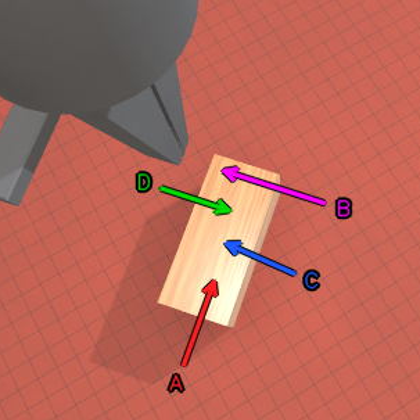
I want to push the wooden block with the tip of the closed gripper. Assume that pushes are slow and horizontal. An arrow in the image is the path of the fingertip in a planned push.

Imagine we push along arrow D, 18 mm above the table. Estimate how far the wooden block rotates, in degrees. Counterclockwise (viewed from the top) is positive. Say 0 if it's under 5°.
-22
